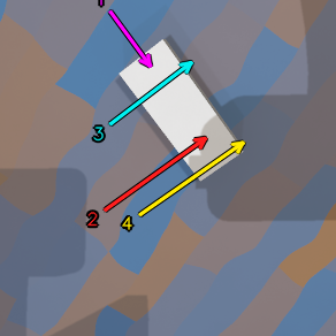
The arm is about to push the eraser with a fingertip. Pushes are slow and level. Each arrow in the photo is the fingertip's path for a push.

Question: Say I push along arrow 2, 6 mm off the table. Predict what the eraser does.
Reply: It slides, and turns counterclockwise by about 35° (seen from above).
